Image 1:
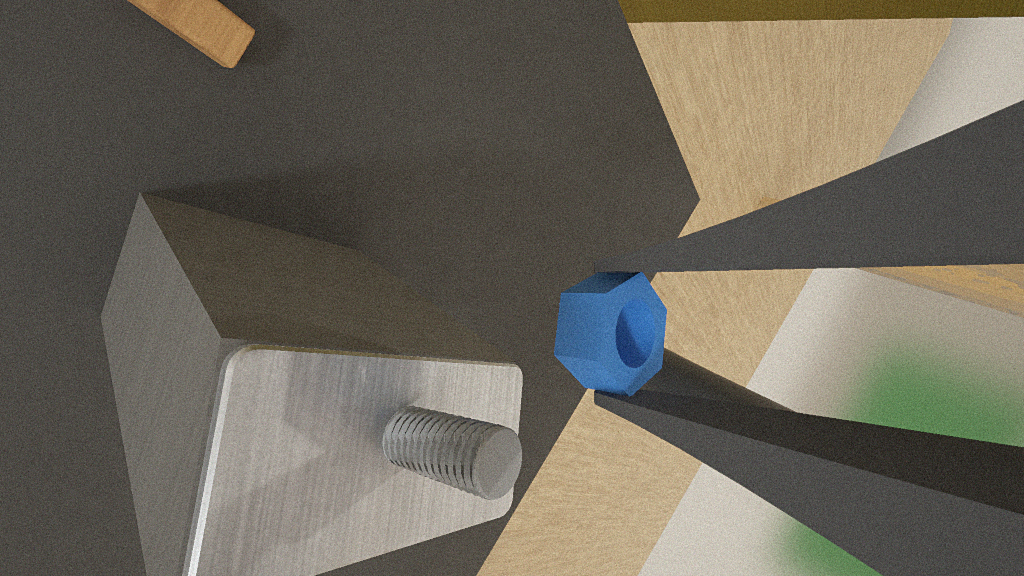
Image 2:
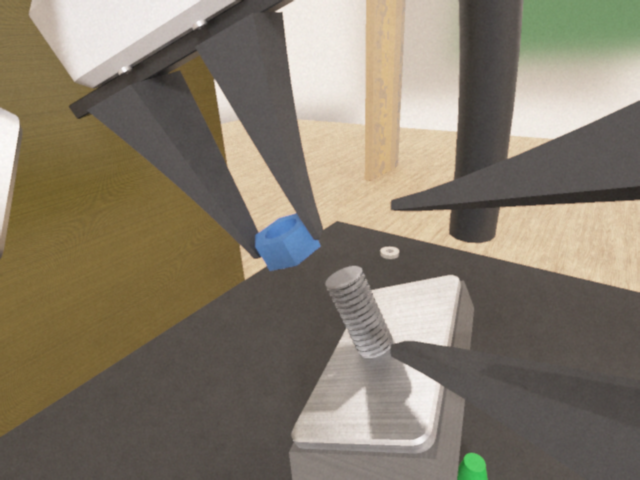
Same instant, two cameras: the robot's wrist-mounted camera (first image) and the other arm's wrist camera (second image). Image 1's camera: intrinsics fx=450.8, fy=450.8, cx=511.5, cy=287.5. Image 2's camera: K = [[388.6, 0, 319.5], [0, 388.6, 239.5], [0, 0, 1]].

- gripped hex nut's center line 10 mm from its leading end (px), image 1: [623, 332]
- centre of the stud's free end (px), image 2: [342, 275]
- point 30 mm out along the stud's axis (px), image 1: [628, 500]
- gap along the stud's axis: 7 mm
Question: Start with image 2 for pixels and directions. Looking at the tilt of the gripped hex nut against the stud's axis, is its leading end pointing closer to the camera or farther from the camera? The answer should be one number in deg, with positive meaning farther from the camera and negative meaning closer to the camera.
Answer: 9
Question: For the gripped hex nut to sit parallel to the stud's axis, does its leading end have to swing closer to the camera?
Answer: yes
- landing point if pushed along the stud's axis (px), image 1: [566, 328]
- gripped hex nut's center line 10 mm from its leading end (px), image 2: [284, 234]
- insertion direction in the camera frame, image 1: [-0.77, 0.03, 0.64]
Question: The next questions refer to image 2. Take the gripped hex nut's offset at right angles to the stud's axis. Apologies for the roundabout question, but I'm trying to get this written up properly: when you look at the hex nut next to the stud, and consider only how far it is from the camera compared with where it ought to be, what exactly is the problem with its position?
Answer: It's too far from the camera
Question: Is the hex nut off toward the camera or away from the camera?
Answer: away from the camera
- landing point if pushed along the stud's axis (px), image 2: [300, 265]
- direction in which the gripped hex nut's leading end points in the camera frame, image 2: [0.42, 0.81, 0.40]
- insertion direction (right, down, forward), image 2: [0.41, 0.87, 0.26]
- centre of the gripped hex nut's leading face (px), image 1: [590, 329]
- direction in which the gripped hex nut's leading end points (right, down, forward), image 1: [-0.66, 0.00, 0.75]
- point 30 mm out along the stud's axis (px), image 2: [310, 206]
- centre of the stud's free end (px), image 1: [501, 463]
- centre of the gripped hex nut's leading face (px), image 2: [293, 252]
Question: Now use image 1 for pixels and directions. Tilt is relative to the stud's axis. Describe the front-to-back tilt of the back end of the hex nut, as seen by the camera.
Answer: Leaning toward the camera
